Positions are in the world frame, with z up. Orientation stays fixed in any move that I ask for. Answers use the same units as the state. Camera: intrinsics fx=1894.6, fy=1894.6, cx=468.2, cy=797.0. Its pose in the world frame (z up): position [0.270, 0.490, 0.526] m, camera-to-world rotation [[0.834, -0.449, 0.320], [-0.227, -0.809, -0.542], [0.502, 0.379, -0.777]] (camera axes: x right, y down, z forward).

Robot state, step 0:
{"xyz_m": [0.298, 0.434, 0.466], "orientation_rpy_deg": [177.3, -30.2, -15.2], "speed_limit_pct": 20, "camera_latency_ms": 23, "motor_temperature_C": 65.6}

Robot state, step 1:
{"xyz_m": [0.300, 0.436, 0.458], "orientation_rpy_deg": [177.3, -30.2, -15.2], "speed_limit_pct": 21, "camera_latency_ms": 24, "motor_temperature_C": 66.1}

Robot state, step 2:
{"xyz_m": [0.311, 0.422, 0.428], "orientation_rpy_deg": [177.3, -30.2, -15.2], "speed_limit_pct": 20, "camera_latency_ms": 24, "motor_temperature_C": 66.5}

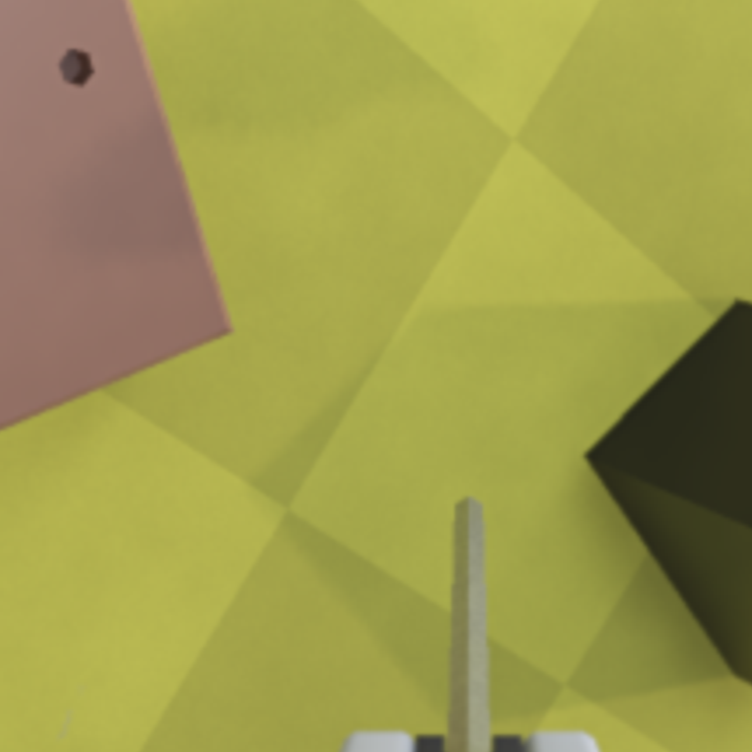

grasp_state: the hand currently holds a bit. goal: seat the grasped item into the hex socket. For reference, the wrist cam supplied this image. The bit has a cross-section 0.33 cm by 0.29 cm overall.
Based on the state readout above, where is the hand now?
[0.311, 0.422, 0.428]
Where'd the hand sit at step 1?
[0.300, 0.436, 0.458]
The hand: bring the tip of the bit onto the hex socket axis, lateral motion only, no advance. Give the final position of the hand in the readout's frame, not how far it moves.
[0.299, 0.466, 0.428]
